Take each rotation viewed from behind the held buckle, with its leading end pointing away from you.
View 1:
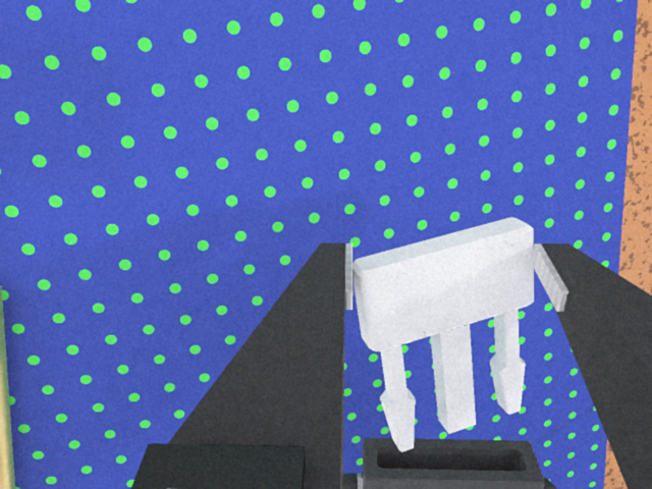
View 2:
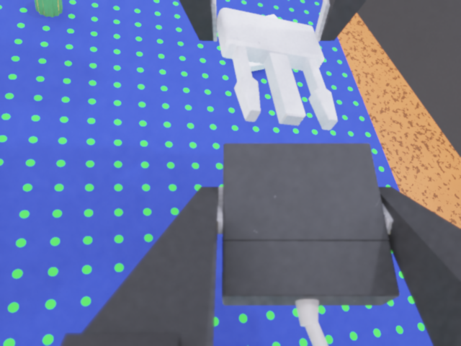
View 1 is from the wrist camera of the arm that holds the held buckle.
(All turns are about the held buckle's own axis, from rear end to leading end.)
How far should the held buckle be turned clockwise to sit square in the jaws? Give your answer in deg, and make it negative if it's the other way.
19
